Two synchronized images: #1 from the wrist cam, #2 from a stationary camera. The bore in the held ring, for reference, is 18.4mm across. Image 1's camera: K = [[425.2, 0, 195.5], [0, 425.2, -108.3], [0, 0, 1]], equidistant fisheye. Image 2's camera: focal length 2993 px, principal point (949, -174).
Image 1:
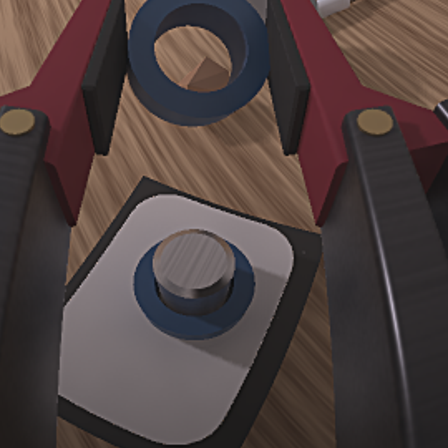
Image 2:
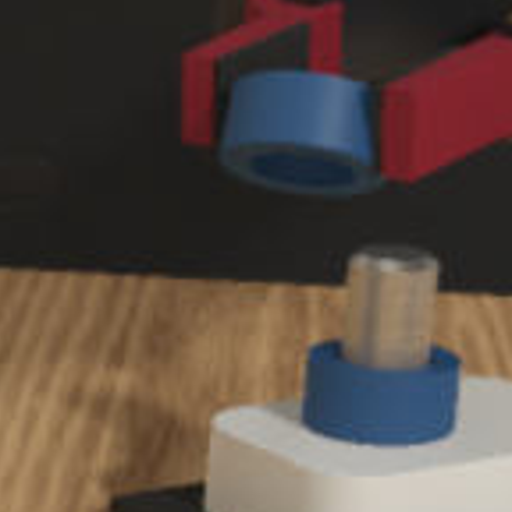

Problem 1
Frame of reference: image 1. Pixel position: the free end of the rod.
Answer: (193, 260)

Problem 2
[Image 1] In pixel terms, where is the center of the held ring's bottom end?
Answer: (190, 64)

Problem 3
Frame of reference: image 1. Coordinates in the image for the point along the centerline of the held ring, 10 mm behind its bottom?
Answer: (199, 50)

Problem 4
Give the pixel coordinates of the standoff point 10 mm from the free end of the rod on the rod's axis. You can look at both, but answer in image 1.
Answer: (193, 245)

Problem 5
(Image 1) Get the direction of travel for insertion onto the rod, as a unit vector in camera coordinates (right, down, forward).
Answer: [0.00, 0.92, 0.40]

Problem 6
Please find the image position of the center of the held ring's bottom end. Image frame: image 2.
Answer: (302, 170)

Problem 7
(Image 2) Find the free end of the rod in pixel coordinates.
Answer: (394, 252)

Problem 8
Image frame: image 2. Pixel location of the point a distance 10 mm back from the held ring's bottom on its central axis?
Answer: (311, 116)

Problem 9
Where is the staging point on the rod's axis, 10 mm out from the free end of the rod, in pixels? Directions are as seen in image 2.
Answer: (399, 199)

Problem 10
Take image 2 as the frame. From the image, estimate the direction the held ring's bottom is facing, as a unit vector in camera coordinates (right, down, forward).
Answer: [-0.07, 0.90, -0.43]

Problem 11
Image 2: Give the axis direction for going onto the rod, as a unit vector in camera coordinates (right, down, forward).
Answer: [-0.11, 0.99, 0.06]

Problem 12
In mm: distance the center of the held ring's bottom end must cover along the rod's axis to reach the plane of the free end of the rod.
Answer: 21 mm

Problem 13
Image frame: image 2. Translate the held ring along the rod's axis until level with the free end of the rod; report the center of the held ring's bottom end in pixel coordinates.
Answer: (291, 289)

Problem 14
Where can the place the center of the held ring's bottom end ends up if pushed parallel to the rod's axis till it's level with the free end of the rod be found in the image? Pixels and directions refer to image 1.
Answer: (191, 119)

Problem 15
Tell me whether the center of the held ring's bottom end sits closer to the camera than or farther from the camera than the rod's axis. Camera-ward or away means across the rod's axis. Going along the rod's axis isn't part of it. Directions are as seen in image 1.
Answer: Farther

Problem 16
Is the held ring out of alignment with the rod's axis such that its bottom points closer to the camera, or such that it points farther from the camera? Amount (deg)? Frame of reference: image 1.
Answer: 28 degrees farther

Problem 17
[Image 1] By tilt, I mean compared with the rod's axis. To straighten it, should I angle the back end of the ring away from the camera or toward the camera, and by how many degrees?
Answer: Away from the camera, 28 degrees

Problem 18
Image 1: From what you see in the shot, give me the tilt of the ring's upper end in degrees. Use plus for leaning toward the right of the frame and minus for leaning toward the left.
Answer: 10°
